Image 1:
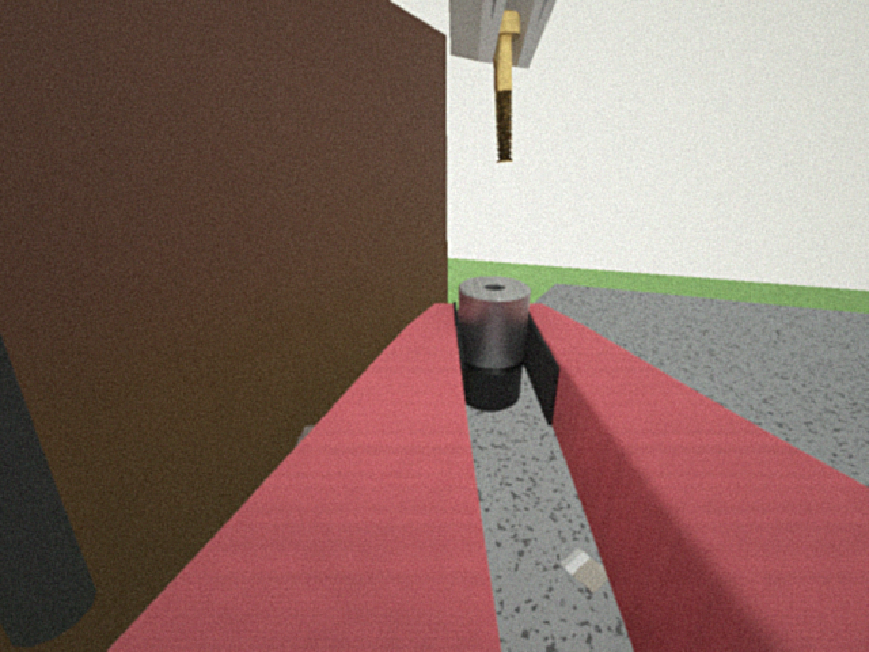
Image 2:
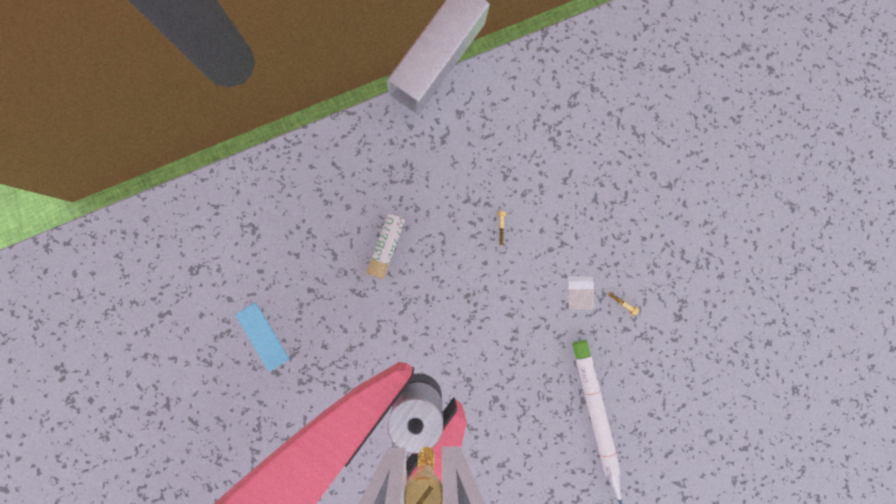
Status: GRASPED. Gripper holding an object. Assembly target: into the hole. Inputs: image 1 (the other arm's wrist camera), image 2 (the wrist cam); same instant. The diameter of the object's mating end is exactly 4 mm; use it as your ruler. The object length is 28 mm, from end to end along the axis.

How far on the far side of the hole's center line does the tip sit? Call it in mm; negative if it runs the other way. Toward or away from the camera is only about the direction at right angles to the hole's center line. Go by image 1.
5.2
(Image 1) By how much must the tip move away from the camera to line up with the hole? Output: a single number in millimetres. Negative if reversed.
-5.2
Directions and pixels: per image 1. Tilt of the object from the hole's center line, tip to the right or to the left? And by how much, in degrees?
Right, 5°
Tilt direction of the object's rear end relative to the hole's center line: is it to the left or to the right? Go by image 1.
Left
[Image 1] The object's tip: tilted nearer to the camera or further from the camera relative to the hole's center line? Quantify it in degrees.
Nearer, 5°
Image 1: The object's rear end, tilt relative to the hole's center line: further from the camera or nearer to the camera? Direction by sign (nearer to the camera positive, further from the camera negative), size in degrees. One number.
-5
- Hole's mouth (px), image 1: (494, 286)
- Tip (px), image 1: (504, 162)
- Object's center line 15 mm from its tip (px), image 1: (503, 86)
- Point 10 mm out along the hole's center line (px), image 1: (497, 245)
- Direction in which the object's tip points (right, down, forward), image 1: [0.08, 0.94, 0.32]
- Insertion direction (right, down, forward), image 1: [0.00, 0.91, 0.42]
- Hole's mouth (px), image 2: (415, 426)
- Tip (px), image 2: (426, 454)
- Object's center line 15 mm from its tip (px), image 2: (425, 475)
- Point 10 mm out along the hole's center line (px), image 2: (413, 439)
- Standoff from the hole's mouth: 27.5 mm
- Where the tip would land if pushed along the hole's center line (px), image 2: (428, 415)
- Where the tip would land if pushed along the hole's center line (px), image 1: (496, 280)
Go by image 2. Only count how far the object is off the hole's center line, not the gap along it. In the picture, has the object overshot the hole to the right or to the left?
It has overshot to the right.
